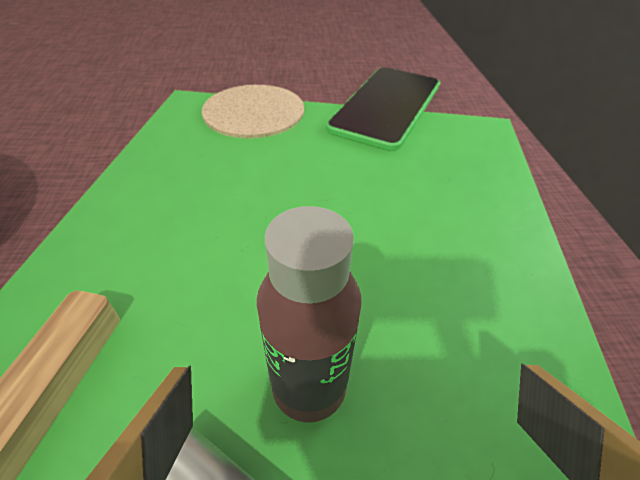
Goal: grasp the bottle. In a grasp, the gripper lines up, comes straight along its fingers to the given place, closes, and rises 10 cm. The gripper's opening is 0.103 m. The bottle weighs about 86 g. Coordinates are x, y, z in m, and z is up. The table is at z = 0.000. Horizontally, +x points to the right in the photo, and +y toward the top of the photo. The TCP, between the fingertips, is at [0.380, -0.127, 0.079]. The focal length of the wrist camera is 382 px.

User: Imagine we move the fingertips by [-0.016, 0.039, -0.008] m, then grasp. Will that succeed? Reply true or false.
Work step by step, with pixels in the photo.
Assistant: Open fingertips: [178, 305] and [436, 304]
Their height above the table: 0.071 m
Way in: clear.
The fingers overlap it by 0.029 m from their tips.
Width at the pads: 0.039 m
Once gripped, the pads press on it head-on.
Weight: about 86 g
Center of mass: [309, 335]
The pads can hold that.
Answer: true
